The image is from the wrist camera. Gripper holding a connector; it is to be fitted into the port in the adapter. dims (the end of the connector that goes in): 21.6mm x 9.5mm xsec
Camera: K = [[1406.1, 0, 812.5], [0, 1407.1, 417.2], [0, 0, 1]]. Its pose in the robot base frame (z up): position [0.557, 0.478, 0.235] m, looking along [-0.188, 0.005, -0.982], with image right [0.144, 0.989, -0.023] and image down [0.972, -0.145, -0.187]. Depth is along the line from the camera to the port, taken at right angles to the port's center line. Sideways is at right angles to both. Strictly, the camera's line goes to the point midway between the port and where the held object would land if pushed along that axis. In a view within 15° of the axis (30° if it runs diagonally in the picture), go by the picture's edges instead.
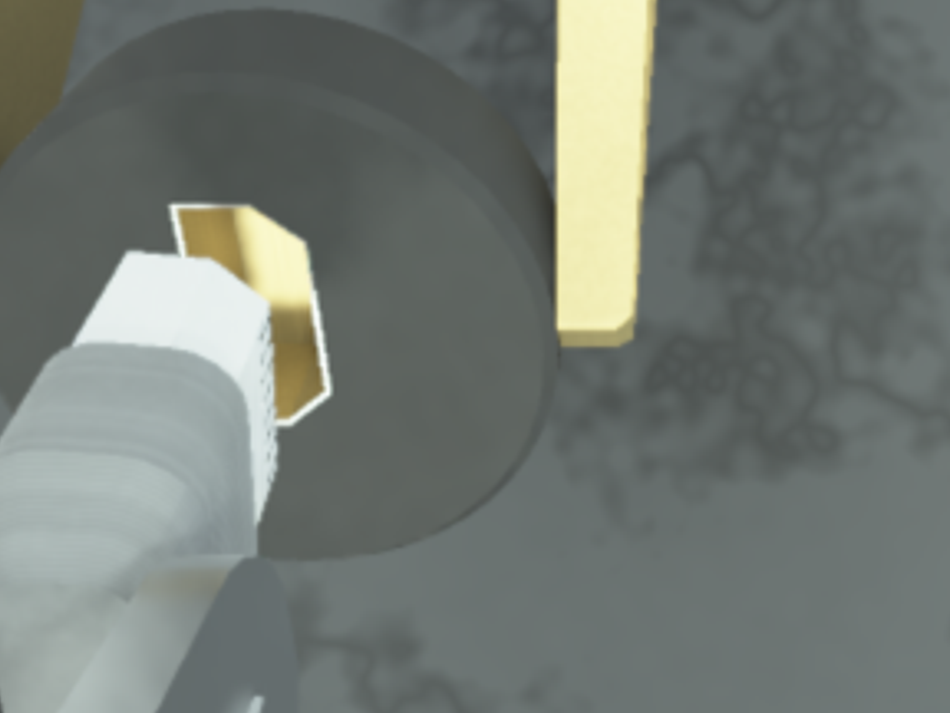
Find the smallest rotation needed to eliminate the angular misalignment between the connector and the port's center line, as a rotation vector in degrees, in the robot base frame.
[1, -1, -1]
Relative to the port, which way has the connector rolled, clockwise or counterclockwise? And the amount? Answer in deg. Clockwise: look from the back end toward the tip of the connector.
6.5° clockwise
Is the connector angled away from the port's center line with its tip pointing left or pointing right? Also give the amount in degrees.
1.5° left
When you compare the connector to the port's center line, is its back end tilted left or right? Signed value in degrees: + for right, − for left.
1.5
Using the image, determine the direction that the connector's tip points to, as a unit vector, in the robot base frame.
[-0.73, -0.01, -0.68]
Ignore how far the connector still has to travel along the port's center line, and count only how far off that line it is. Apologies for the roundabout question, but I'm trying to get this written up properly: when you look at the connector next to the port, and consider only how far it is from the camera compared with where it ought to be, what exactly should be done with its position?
Move it farther from the camera
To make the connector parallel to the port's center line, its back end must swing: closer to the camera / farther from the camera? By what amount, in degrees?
0.6° closer
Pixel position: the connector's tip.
[209, 379]
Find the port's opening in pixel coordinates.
[257, 319]
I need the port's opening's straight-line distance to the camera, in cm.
13.7 cm
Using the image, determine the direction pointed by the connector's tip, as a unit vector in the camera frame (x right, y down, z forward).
[-0.10, -0.58, 0.81]
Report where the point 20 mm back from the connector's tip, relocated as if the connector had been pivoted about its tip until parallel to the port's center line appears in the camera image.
[127, 544]
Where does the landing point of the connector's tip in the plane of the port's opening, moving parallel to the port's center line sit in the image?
[267, 262]
